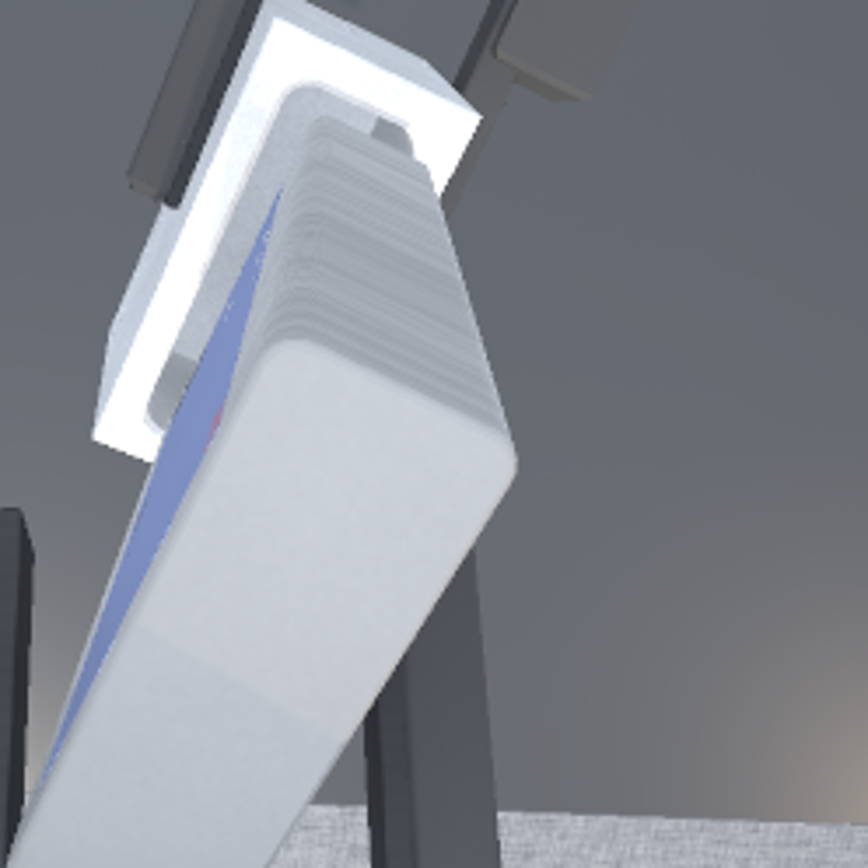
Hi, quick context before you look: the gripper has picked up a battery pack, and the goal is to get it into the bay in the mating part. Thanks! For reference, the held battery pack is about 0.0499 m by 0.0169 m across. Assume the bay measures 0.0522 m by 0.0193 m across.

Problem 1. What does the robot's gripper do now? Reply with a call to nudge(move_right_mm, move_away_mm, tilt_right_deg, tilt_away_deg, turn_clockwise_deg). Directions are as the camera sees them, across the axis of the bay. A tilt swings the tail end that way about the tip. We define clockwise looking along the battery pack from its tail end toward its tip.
nudge(-1.0, -0.5, 5, 4, 0)

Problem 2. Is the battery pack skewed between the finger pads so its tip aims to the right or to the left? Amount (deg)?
right, 6°

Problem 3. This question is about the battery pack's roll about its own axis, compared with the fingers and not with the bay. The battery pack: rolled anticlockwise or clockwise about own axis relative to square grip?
clockwise
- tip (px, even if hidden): (287,320)
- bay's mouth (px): (274,288)
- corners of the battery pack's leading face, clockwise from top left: (318,114), (433,172), (261,498), (159,451)
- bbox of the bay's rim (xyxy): [139, 76, 426, 470]
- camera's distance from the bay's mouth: 19.0 cm
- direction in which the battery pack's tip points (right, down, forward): [0.11, -0.47, 0.88]
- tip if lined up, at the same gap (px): (279,318)
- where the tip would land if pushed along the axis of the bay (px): (282,290)
